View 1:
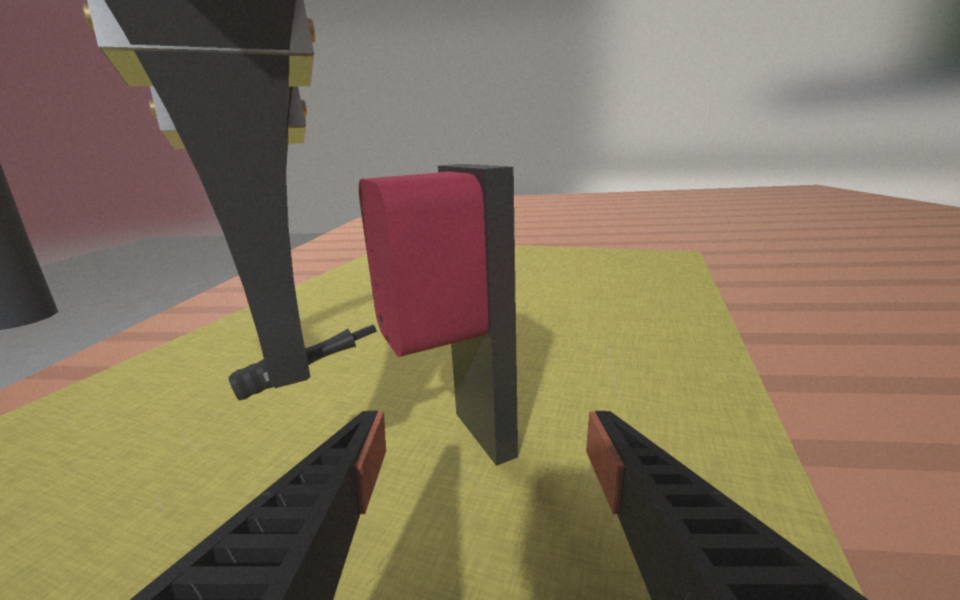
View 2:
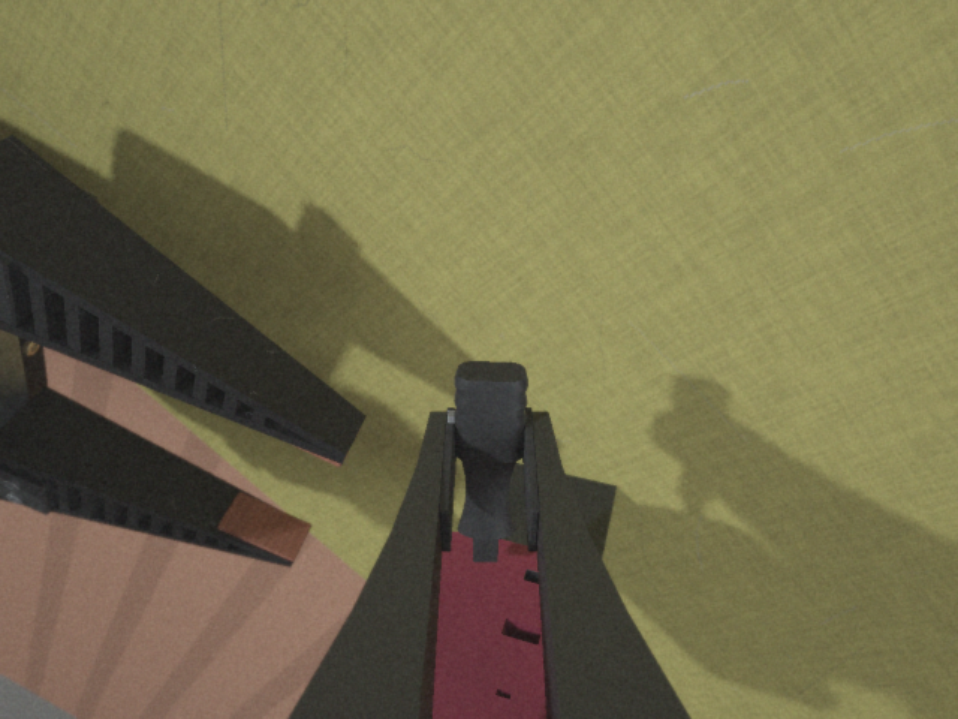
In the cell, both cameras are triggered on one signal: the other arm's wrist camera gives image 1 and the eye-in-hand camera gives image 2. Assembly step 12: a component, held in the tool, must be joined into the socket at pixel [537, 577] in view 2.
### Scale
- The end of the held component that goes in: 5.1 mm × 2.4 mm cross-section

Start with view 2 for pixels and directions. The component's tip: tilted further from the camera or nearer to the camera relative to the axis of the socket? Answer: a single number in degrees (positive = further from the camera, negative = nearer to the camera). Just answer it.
-10.8
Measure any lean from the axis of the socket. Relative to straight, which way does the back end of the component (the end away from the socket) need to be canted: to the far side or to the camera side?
Camera side
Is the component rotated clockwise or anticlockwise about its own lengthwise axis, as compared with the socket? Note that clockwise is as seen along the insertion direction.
Anticlockwise
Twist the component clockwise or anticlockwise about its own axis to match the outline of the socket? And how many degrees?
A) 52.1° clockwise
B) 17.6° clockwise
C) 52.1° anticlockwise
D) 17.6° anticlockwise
B
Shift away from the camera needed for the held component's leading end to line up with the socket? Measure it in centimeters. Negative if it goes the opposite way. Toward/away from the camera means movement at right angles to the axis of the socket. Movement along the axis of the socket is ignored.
-0.1
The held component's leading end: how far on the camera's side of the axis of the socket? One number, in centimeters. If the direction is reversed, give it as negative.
-0.1
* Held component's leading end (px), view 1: (374, 327)
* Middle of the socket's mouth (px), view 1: (381, 319)
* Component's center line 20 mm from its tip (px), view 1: (315, 353)
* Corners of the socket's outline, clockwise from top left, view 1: (378, 313), (382, 318), (383, 325), (379, 320)
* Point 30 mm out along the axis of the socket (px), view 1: (292, 338)
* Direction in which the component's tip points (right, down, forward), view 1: [0.86, -0.37, 0.35]
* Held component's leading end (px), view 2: (485, 558)
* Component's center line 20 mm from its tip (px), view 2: (487, 480)
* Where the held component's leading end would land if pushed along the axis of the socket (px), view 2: (485, 571)
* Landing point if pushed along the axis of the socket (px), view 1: (388, 324)
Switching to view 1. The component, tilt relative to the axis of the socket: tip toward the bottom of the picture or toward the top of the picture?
Up
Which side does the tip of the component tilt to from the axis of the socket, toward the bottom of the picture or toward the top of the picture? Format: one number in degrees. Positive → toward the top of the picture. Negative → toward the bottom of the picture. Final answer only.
10.5
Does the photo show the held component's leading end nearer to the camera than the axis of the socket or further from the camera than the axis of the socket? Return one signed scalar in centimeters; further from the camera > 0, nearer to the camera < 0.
-1.1
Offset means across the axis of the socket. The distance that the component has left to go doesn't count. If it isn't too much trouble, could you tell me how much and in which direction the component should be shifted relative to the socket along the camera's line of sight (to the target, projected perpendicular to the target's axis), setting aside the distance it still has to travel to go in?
11 mm away from the camera
